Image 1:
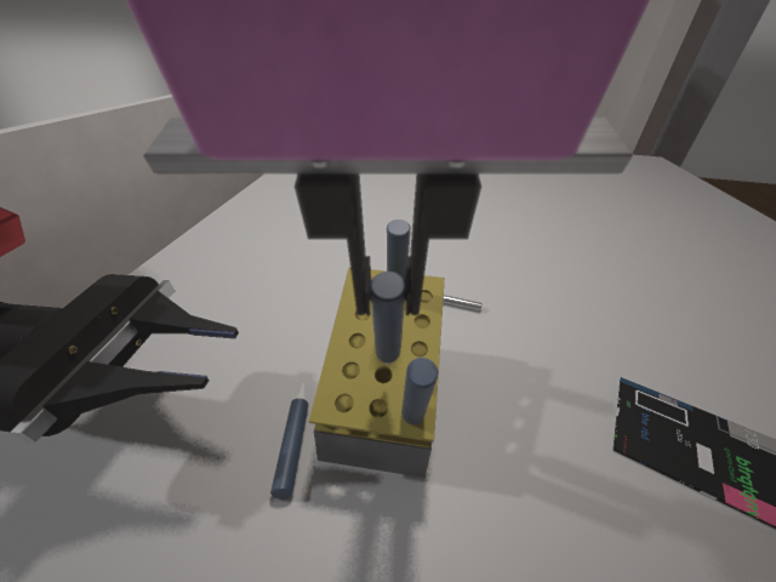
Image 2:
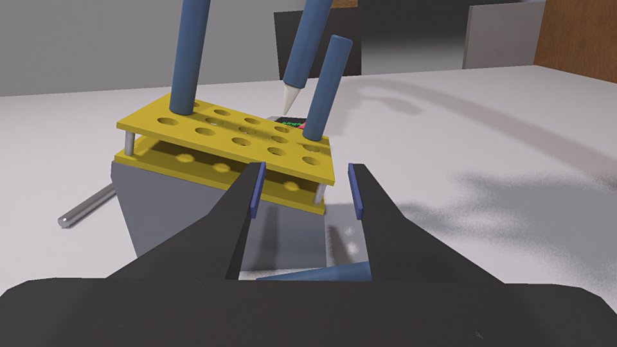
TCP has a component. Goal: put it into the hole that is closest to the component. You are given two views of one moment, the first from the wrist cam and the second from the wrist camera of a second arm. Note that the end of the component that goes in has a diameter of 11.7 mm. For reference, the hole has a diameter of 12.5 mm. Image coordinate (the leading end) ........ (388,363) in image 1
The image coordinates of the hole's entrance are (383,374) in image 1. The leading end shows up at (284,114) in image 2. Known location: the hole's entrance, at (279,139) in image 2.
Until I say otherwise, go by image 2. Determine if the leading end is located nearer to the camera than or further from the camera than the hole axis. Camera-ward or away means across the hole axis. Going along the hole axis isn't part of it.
Further

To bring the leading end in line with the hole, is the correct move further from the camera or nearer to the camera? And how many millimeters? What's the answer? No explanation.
2.9 mm nearer

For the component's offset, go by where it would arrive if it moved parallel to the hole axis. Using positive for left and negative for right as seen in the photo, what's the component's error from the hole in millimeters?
+1.7 mm

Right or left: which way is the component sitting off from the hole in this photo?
left

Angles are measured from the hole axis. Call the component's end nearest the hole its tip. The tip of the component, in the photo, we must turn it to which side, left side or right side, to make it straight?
right

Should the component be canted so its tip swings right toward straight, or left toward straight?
Right
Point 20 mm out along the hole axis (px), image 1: (383,363)
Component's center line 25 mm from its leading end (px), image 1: (388,348)
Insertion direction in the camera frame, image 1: [0.00, 0.56, 0.83]
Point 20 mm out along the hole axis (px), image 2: (287,112)
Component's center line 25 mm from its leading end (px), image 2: (295,79)
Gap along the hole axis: 17.0 mm
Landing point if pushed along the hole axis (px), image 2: (277,137)
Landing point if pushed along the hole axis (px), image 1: (388,373)

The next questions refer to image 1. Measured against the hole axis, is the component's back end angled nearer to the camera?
Yes

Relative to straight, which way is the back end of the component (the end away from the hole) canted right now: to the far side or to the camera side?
Camera side
